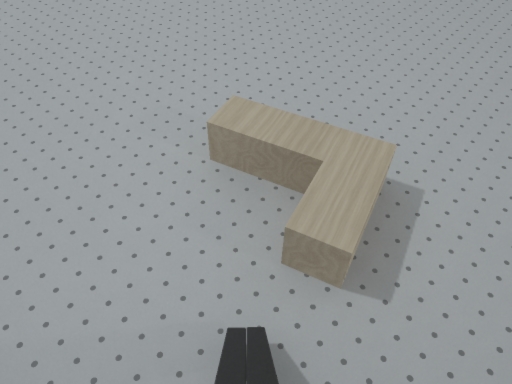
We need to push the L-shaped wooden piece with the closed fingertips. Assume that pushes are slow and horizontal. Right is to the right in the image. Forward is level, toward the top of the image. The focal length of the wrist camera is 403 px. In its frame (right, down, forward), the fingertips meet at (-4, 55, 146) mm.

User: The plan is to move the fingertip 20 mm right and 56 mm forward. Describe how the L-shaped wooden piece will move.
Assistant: It slides along with almost no turn.
